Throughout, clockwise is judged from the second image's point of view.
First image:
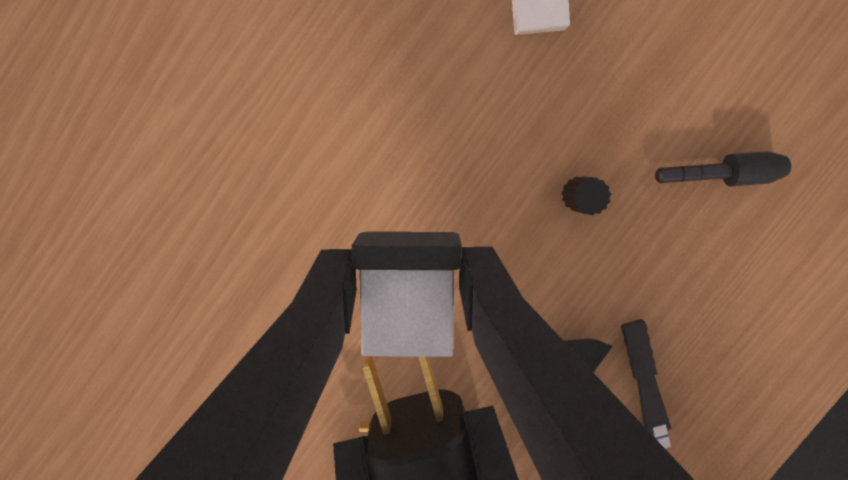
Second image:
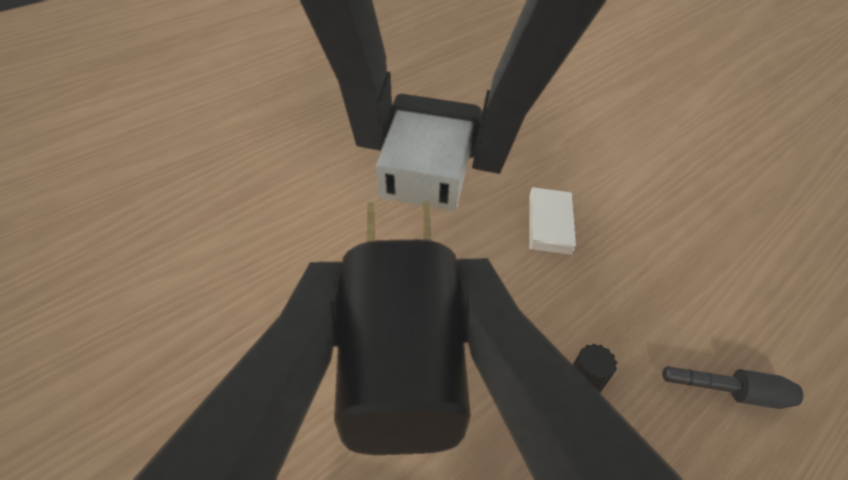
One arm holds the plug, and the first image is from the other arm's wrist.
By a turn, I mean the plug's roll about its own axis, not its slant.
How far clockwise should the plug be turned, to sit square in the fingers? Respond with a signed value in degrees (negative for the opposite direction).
0
